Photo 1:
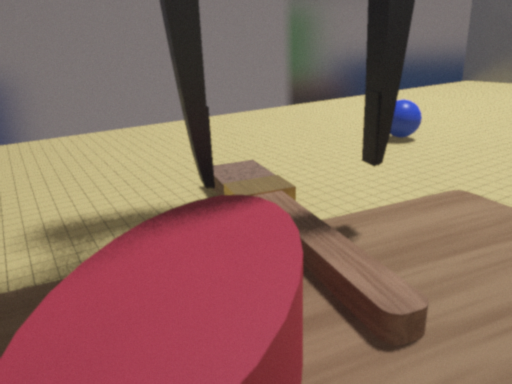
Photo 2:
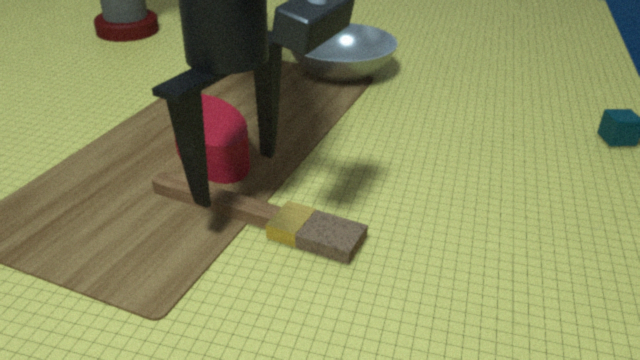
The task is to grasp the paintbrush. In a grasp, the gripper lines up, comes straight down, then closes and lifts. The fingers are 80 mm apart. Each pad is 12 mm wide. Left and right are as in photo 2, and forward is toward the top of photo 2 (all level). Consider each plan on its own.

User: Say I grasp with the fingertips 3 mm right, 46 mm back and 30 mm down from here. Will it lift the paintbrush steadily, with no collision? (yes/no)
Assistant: no

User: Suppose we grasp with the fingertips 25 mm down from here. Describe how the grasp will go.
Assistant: It's held firmly, and lifts cleanly.

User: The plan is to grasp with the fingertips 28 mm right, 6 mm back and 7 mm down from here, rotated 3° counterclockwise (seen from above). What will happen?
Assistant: The fingers miss it, and close on air.
